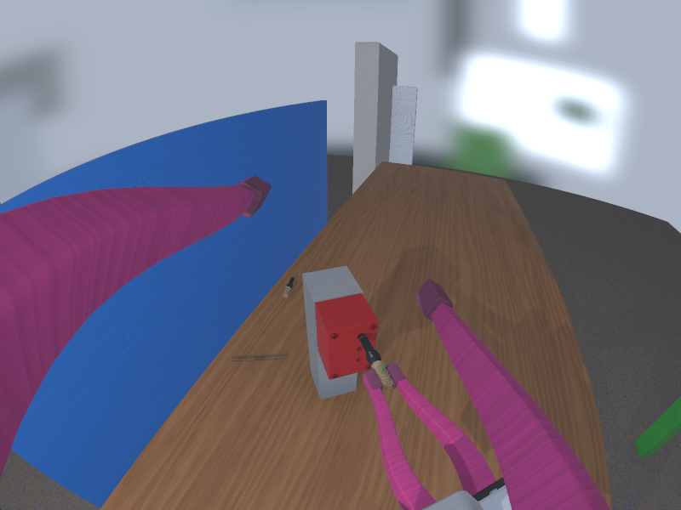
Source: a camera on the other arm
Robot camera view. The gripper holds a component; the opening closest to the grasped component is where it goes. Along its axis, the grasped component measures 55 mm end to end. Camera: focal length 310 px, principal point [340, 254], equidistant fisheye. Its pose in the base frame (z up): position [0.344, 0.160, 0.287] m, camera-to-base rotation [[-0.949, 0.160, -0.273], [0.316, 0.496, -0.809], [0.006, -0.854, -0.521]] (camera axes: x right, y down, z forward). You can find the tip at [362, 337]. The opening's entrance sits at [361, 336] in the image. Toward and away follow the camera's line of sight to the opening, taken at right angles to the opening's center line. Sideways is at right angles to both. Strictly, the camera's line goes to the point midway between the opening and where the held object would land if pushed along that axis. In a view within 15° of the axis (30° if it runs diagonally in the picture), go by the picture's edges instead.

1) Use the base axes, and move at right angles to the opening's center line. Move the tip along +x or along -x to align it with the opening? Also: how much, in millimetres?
0.1 mm -x

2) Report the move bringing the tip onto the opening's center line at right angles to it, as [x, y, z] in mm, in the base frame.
[-0.1, 0.0, -2.3]

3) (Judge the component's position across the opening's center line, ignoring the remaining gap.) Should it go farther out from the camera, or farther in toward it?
Farther out from the camera, 2.2 mm.

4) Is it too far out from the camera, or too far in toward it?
Too far in toward the camera, 2.2 mm.

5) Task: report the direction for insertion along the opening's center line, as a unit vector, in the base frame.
[0.00, -1.00, 0.00]

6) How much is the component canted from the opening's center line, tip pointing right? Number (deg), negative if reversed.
1

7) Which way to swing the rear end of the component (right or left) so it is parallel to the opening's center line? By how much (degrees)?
1° right

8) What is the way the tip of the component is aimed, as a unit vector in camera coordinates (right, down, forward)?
[-0.31, -0.50, 0.81]

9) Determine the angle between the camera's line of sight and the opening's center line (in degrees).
51

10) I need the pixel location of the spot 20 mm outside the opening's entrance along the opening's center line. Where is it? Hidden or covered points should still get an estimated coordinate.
[369, 352]

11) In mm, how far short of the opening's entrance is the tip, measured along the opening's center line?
3.3 mm

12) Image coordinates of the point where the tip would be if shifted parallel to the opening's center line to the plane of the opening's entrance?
[361, 334]

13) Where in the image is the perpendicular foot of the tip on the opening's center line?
[362, 338]
